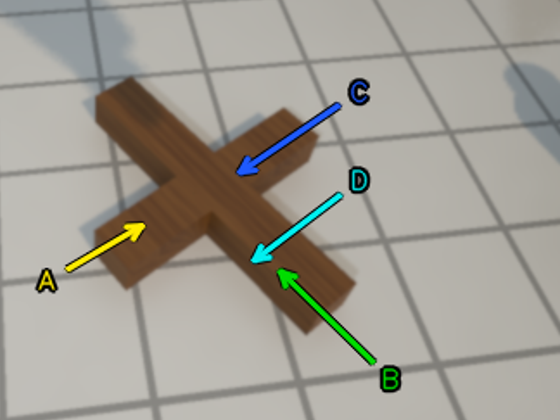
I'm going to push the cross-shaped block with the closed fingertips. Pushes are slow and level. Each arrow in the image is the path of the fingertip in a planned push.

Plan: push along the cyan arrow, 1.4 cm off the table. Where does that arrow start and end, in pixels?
From (339, 195) to (254, 260)

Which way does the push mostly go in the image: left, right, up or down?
left

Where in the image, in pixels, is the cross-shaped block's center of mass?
(210, 193)

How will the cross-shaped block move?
It slides, and turns clockwise by about 20° (seen from above).
